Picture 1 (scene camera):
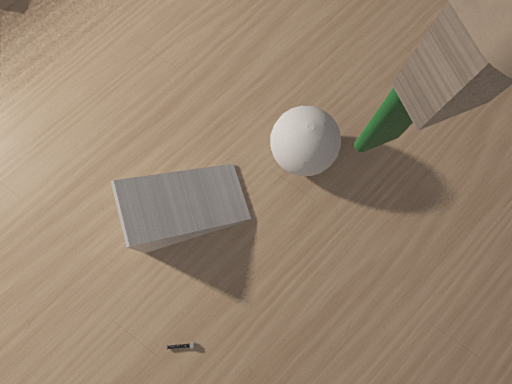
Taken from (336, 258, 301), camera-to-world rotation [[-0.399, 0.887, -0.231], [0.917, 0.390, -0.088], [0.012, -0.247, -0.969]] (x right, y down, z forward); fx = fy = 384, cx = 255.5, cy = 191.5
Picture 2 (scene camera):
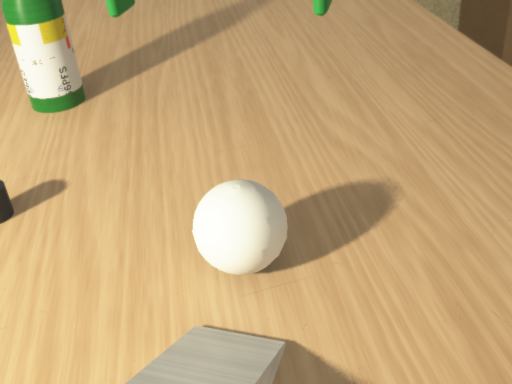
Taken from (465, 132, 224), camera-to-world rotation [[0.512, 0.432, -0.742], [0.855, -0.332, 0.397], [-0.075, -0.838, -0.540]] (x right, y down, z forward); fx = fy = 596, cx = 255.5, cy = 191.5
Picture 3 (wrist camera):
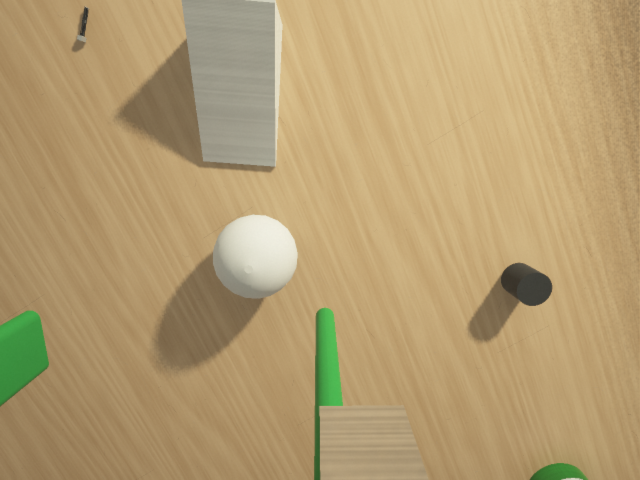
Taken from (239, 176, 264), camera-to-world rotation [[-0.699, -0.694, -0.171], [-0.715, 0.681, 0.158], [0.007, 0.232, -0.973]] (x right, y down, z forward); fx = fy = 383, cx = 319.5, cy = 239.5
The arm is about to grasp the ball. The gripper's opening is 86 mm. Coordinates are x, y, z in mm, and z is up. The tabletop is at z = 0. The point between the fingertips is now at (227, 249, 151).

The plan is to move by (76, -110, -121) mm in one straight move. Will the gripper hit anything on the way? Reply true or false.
true

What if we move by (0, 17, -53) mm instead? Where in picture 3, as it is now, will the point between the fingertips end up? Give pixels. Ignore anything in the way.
(196, 306)

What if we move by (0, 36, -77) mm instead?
(187, 311)

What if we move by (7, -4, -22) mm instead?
(195, 291)

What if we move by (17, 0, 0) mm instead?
(141, 302)
